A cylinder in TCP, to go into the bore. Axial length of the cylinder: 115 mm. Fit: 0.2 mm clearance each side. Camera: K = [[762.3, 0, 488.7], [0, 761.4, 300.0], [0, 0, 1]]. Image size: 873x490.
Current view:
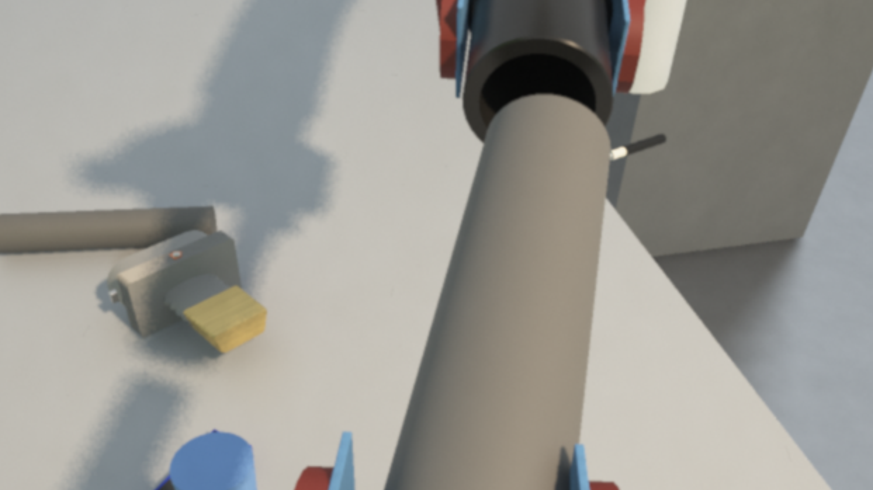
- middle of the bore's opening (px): (537, 105)
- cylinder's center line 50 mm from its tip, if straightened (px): (545, 385)
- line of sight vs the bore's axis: 35°
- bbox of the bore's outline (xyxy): [479, 53, 596, 151]
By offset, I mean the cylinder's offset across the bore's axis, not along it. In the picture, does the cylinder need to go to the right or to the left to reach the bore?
It needs to go to the left.
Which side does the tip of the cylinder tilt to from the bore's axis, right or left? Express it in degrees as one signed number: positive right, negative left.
6
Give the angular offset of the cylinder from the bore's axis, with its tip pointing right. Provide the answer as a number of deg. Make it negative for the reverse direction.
6
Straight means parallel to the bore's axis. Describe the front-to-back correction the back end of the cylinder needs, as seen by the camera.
Leaning away from the camera
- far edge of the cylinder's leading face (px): (546, 197)
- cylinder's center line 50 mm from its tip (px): (502, 376)
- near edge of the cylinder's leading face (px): (549, 94)
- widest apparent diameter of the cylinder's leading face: 125 px
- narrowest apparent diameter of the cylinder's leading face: 101 px
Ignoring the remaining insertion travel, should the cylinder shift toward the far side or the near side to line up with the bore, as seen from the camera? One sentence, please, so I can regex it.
It should shift toward the far side.
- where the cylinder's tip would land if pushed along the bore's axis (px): (547, 95)
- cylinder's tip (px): (547, 149)
